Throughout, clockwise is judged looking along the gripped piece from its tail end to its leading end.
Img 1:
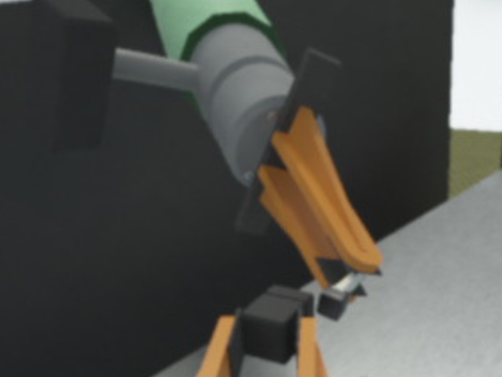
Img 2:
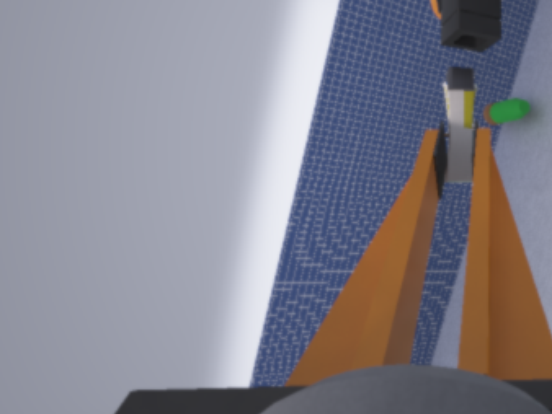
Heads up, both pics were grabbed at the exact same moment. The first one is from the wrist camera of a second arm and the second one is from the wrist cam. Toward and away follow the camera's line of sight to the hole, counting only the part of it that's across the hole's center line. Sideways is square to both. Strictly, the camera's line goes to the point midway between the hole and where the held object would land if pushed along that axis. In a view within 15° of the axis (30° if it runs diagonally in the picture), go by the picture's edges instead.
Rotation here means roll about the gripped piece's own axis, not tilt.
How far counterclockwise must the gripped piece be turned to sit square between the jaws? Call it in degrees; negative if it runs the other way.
14.8
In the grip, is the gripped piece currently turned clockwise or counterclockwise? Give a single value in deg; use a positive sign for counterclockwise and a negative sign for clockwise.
-14.8
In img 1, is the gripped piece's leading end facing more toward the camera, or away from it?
toward
